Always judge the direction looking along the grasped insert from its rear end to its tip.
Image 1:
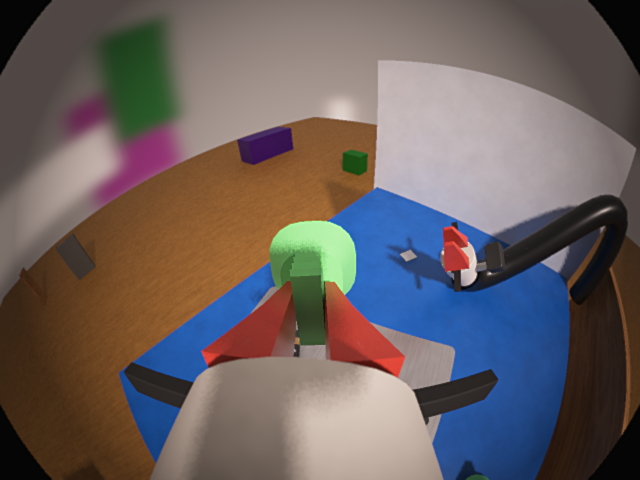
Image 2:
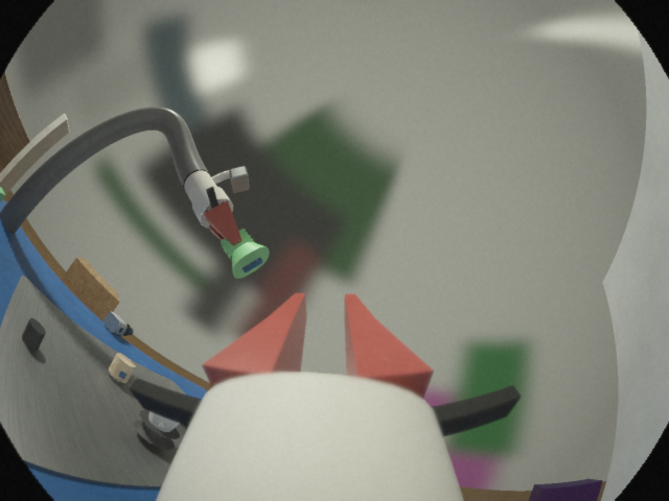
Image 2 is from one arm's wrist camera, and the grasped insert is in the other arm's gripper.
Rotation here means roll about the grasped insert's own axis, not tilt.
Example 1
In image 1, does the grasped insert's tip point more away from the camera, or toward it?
Away
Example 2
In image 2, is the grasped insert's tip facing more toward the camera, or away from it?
Toward
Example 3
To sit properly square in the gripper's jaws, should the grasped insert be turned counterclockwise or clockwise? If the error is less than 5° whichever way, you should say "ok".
ok
